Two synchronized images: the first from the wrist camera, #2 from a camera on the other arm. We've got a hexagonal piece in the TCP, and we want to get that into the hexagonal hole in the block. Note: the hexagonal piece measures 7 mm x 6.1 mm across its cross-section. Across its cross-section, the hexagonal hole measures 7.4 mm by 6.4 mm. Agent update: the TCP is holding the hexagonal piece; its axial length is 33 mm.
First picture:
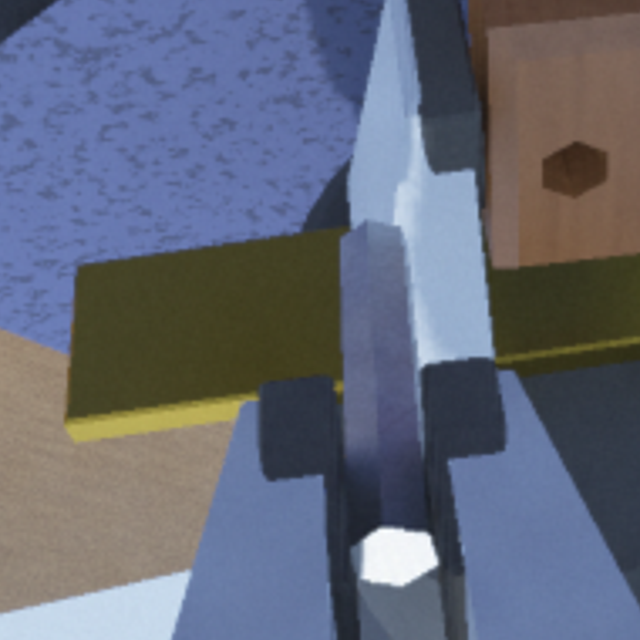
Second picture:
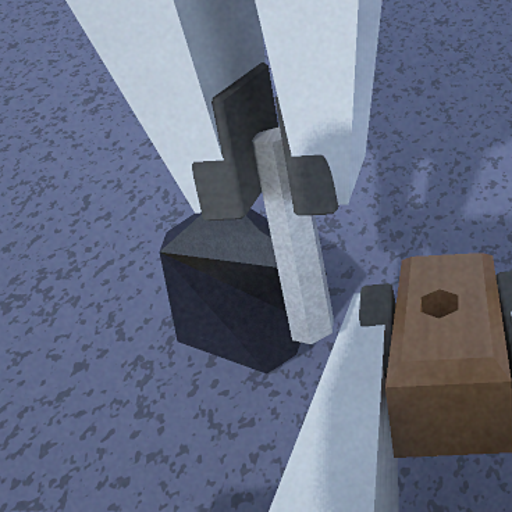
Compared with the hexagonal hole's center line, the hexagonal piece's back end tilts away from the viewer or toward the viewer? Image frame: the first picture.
toward
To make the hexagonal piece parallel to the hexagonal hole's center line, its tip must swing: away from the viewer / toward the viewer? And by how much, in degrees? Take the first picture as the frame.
3 degrees toward
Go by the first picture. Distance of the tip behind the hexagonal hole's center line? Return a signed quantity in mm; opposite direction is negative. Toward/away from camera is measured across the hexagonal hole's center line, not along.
3.4
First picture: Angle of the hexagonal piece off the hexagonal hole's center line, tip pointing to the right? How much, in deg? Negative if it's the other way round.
2
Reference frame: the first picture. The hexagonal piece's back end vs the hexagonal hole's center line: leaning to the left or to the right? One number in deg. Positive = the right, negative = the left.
-2
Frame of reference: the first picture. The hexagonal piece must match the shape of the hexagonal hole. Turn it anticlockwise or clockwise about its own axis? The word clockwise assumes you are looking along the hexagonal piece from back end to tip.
clockwise
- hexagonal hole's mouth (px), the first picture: (575, 170)
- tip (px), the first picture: (374, 246)
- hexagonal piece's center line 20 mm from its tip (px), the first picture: (384, 415)
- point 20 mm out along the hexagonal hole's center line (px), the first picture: (626, 334)
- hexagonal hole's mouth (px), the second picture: (439, 303)
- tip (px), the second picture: (313, 328)
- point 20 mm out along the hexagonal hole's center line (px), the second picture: (431, 197)
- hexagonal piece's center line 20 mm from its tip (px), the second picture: (291, 215)
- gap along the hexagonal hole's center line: 1.1 mm
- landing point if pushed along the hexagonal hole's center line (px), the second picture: (314, 334)
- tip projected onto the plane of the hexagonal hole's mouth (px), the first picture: (373, 237)
